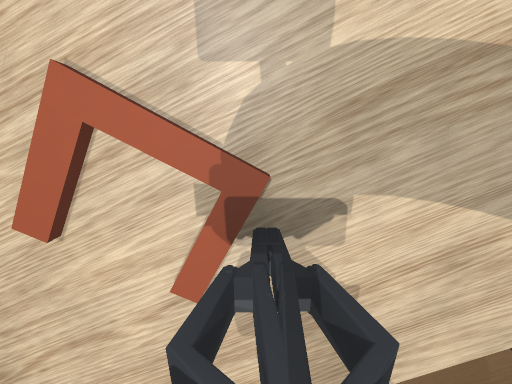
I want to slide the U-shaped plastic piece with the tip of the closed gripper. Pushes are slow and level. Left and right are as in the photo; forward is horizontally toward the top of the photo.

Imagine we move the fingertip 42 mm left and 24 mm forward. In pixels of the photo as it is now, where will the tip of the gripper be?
(208, 213)

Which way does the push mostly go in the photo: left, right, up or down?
left

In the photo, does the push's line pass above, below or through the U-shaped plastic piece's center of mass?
Through it

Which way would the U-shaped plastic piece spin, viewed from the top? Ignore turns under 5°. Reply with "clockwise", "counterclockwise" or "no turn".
no turn
